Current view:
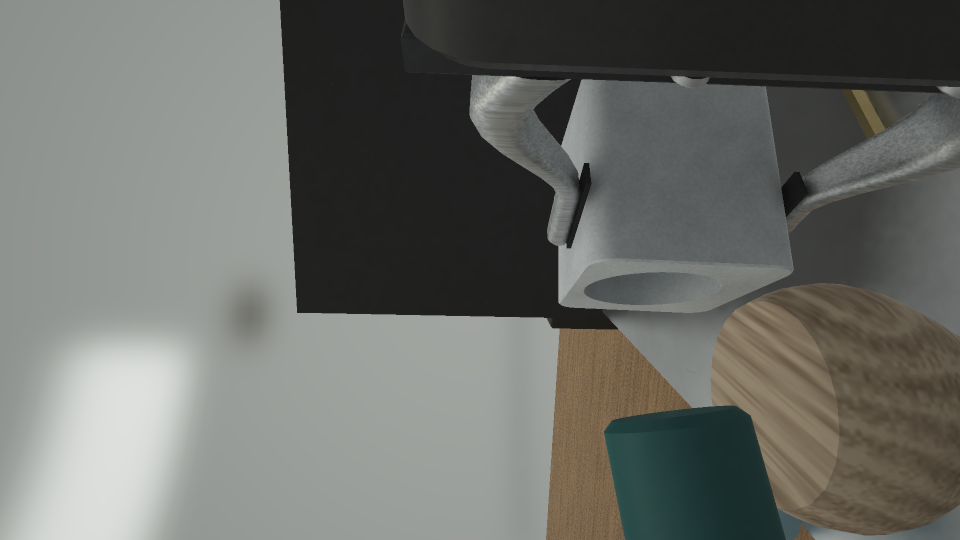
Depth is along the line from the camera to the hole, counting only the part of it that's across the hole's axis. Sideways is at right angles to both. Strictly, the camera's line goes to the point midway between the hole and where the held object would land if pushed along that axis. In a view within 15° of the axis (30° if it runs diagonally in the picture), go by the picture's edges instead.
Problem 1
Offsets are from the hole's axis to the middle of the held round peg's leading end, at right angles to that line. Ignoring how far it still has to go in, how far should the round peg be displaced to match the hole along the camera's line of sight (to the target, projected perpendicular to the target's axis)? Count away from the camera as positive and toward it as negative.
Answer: +6 mm
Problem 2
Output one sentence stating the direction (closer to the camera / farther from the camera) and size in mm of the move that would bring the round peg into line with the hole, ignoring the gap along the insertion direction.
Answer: Move it 6 mm farther from the camera.
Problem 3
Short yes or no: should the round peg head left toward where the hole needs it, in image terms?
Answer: Yes
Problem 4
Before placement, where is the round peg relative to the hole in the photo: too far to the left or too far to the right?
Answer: It's too far to the right.
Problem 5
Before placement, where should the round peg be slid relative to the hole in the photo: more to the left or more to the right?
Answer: It should be slid more to the left.
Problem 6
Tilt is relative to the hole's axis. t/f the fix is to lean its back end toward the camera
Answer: true
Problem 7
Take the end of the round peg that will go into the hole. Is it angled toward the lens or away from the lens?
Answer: Toward the lens
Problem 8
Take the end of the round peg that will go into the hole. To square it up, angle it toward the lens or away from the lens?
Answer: Away from the lens
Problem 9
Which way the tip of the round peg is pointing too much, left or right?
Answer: It points too much to the left.
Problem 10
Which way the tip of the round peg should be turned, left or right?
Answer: It should be turned to the right.
